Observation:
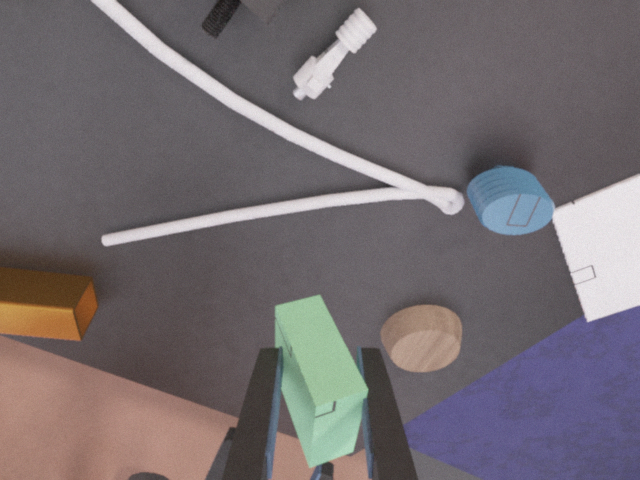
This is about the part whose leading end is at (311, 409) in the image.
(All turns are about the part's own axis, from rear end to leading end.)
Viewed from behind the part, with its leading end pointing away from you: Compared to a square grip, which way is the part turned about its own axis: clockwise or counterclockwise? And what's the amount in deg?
Counterclockwise, 21 degrees

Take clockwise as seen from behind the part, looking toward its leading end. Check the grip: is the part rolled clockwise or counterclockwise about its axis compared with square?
Counterclockwise

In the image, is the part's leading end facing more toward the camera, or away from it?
Away
